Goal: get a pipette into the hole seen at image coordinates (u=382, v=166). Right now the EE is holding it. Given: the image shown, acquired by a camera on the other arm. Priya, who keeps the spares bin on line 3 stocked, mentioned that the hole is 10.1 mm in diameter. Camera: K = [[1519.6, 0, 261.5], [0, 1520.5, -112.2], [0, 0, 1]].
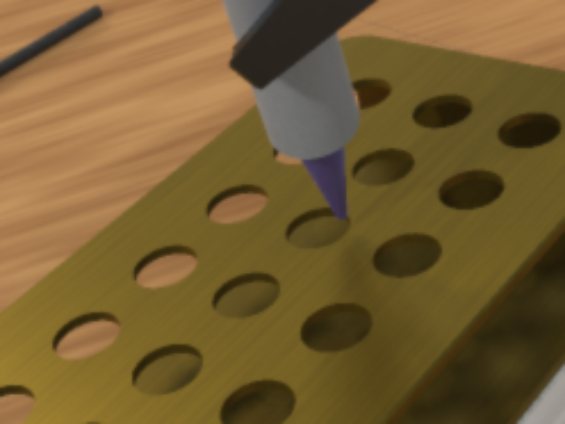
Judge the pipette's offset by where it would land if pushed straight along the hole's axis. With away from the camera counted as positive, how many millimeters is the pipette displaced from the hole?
-14.3 mm

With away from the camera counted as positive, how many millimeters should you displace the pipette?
14.3 mm

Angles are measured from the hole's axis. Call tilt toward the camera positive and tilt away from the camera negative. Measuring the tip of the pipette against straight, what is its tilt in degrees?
-15°

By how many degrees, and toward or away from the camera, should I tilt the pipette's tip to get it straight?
15 degrees, toward the camera.

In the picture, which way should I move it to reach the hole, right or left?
right

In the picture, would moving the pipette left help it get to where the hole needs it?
No

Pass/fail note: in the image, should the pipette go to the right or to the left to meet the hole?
To the right
